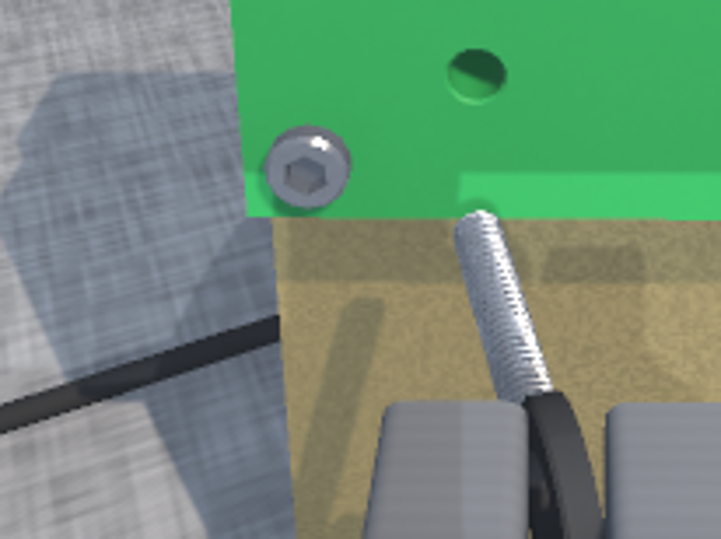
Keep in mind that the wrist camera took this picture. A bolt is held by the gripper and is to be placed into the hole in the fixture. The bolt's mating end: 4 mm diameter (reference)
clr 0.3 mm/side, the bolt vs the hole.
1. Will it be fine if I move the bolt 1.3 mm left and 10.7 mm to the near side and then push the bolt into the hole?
No. Swing the bolt's rear end 16.5° left and 5.4° to the near side, pivoting on its tip. Then make that move, and push it straight in.
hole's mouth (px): [475, 76]
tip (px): [476, 229]
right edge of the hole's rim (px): [503, 79]
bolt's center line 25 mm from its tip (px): [561, 512]
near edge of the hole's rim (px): [478, 52]
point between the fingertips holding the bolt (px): [566, 469]
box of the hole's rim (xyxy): [447, 52, 503, 101]
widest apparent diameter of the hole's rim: 57 px
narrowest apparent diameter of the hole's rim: 49 px
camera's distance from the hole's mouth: 11.4 cm
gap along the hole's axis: 4.7 mm
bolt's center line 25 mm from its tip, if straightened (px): [450, 489]
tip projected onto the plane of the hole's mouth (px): [479, 192]
